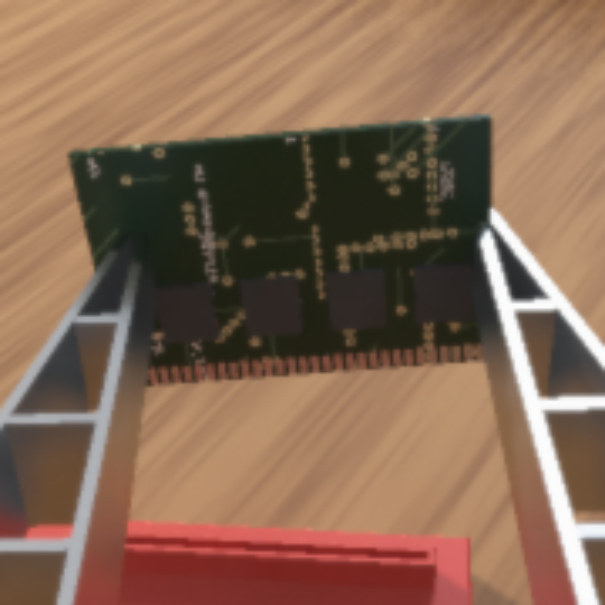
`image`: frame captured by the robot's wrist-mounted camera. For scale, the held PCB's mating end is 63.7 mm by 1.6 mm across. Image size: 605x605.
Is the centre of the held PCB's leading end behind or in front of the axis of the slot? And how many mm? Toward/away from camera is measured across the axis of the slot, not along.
12.6 mm behind
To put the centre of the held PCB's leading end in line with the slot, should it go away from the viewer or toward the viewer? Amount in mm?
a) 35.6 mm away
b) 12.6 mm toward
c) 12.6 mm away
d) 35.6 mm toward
b
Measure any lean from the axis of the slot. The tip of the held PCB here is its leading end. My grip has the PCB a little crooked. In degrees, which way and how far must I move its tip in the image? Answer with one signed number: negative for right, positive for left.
3°
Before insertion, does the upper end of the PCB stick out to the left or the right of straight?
left
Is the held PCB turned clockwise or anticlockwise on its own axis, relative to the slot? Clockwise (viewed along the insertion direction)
Anticlockwise
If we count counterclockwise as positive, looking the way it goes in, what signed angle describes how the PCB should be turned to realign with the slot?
-6°
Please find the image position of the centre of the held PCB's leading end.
(305, 372)
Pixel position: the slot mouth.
(246, 546)
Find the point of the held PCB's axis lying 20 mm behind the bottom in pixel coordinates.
(294, 278)
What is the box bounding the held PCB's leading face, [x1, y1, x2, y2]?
[129, 355, 485, 388]
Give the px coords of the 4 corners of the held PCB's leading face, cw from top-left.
(130, 382), (483, 355), (485, 361), (129, 388)
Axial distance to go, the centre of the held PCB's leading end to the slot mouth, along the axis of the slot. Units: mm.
28.7 mm
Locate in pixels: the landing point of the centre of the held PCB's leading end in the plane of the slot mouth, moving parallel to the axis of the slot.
(310, 488)
